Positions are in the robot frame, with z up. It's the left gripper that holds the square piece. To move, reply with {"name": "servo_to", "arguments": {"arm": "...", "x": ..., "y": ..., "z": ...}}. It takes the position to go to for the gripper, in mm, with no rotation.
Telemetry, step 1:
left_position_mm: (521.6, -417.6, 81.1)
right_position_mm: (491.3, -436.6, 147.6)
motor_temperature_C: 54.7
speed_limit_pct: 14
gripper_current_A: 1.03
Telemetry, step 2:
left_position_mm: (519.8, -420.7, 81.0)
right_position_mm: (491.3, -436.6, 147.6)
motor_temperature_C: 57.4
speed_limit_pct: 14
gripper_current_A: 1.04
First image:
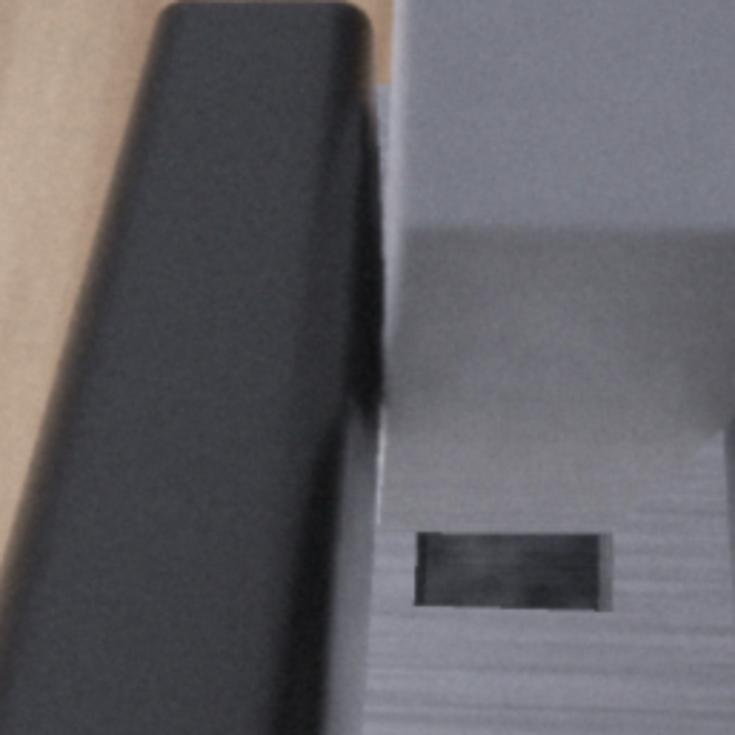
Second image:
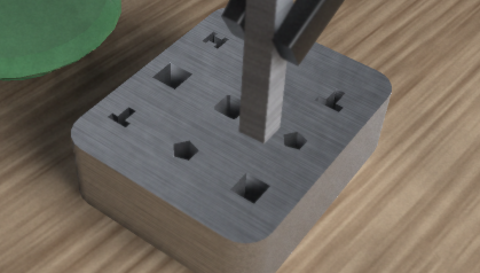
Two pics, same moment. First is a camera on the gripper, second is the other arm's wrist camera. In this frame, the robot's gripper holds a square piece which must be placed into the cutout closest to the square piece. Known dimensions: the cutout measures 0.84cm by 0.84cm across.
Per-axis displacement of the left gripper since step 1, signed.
(-1.8, -3.1, -0.1)
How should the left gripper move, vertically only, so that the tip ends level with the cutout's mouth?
{"name": "servo_to", "arguments": {"arm": "left", "x": 519.8, "y": -420.7, "z": 56.3}}
